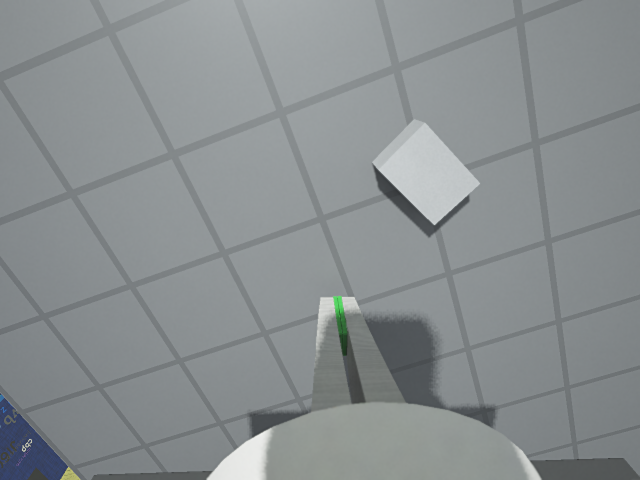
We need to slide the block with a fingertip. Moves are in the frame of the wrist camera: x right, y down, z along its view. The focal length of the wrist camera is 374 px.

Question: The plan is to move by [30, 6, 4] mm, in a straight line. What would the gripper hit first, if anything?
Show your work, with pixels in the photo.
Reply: Path of the gripper's tip: [337, 306] to [404, 318]
Height above the table: 8 mm to 8 mm
Nothing is in the way.
Answer: Nothing

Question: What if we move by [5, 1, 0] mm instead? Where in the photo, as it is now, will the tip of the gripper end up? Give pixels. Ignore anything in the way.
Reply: [349, 309]
